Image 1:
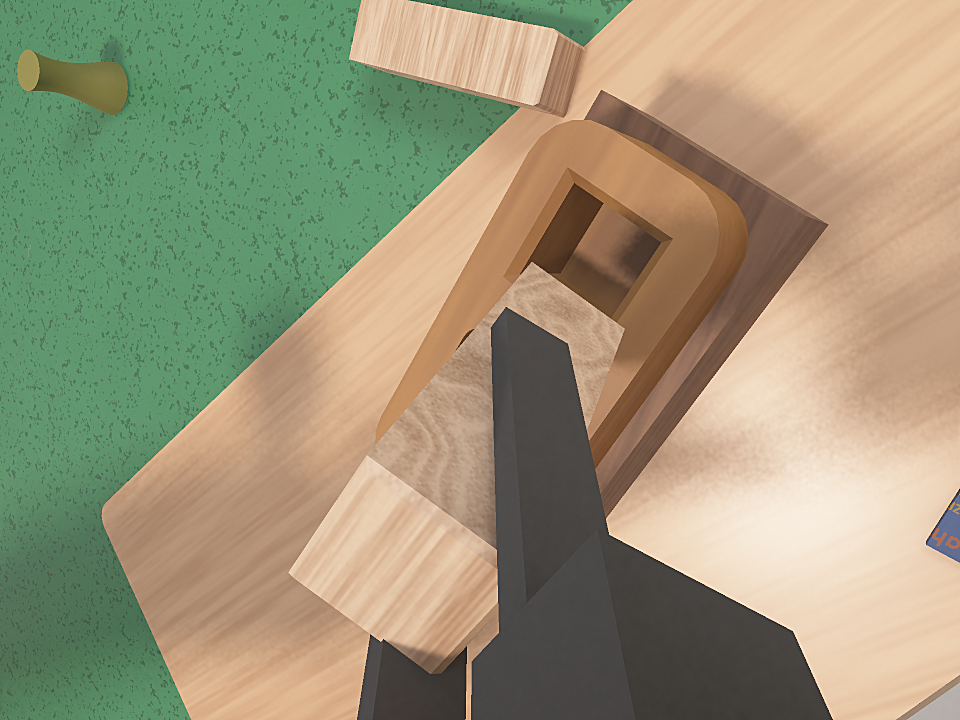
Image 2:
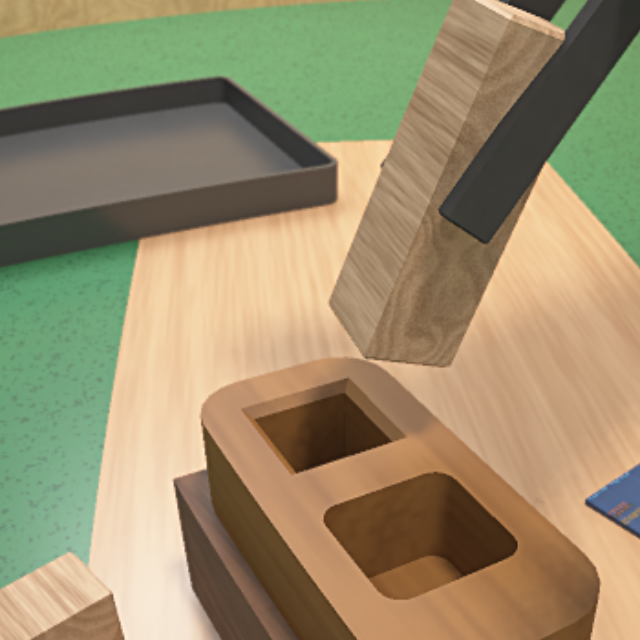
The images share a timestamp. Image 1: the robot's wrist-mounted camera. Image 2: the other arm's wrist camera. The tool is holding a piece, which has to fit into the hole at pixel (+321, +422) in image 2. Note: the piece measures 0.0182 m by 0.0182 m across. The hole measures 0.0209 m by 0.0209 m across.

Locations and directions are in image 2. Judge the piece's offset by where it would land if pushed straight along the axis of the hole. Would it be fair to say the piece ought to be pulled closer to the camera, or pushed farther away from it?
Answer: pushed

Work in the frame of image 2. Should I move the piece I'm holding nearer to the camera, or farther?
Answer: I should move it farther.

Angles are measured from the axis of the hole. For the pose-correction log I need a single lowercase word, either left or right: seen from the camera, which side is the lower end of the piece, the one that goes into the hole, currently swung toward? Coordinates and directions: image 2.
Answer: left

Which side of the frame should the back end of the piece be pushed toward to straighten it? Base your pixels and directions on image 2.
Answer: Left

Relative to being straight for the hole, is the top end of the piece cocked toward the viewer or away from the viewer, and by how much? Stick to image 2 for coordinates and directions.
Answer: Away from the viewer, 3°

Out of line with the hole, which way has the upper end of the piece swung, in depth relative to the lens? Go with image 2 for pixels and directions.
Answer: Away from the lens

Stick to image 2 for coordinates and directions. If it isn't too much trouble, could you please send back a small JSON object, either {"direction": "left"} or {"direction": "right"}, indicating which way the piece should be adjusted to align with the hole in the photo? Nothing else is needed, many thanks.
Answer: {"direction": "left"}

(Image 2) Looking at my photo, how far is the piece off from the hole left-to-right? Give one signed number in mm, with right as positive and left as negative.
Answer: +12.6 mm

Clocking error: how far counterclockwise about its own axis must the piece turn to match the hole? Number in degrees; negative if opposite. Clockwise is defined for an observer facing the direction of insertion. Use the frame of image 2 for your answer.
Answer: +5

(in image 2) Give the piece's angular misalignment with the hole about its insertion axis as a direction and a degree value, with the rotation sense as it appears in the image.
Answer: clockwise 5 deg
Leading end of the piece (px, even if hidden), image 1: (548, 334)
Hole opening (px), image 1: (582, 259)
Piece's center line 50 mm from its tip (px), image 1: (447, 500)
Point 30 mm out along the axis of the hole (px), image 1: (505, 257)
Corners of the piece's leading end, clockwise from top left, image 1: (534, 268), (617, 327), (560, 397), (483, 341)
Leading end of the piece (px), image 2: (386, 338)
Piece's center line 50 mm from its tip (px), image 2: (495, 89)
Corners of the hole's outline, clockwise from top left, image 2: (253, 410), (344, 384), (393, 434), (296, 466)
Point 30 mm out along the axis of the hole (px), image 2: (317, 287)
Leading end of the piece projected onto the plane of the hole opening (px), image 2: (385, 431)
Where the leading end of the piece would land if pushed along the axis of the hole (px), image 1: (596, 326)

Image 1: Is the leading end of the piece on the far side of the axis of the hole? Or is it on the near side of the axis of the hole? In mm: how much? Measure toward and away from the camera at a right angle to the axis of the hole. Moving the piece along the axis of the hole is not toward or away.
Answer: Near side, 2.0 mm

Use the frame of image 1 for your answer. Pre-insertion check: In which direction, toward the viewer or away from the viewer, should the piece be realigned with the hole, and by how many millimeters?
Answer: Away from the viewer, 2.0 mm

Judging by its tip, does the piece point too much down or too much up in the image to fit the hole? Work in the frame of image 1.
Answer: up

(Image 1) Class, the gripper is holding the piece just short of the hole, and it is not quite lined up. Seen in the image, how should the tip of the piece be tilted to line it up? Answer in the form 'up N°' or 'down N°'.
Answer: down 17°
